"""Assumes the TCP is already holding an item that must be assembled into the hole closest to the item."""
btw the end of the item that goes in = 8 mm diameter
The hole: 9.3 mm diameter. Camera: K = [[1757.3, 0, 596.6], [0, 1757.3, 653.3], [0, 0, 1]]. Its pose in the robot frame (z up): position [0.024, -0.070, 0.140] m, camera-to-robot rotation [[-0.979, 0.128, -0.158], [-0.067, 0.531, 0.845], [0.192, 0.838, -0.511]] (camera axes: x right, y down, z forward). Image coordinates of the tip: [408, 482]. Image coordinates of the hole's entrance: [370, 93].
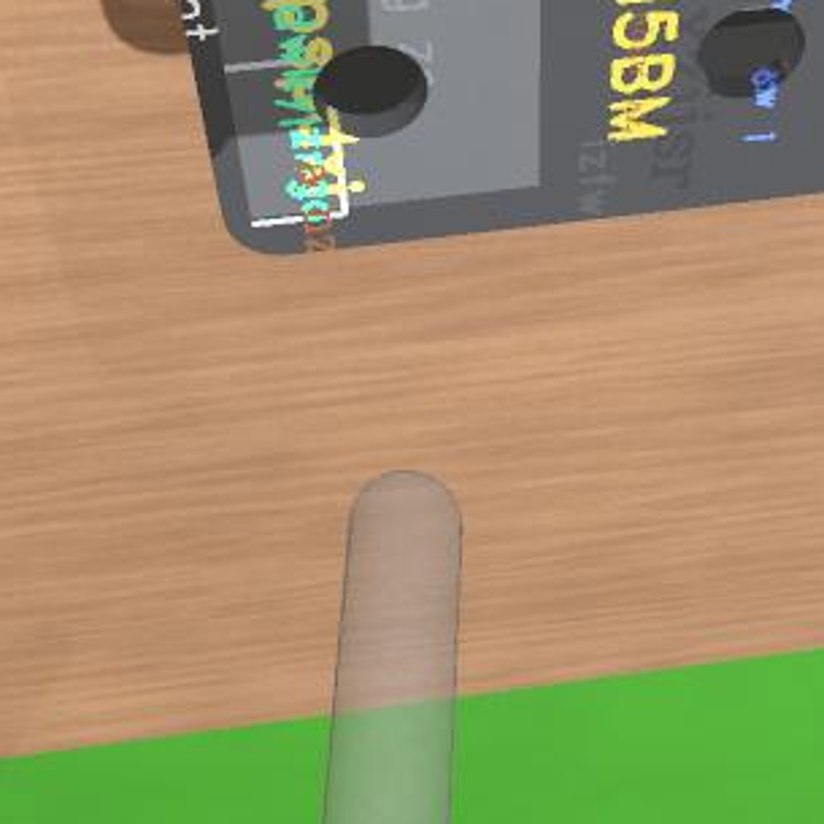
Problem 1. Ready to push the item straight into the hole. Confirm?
No. Swing the item's back end 10.8° to the right, pivoting on its tip. Shift the item 2 mm to the right and 3 mm toward the viewer. Then push it straight in.

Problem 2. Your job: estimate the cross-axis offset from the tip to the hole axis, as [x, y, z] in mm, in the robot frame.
[-2.1, -3.6, 0.0]

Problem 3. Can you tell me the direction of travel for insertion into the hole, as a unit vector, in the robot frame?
[0.00, 0.00, -1.00]

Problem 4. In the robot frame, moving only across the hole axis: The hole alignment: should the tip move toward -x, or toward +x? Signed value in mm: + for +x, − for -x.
-2
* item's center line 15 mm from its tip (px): [396, 661]
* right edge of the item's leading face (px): [434, 481]
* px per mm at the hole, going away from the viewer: 10.0
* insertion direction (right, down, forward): [-0.19, -0.84, 0.51]
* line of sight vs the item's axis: 52.5°
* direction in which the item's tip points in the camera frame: [0.00, -0.85, 0.53]
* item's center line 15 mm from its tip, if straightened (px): [439, 659]
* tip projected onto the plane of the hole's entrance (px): [347, 130]
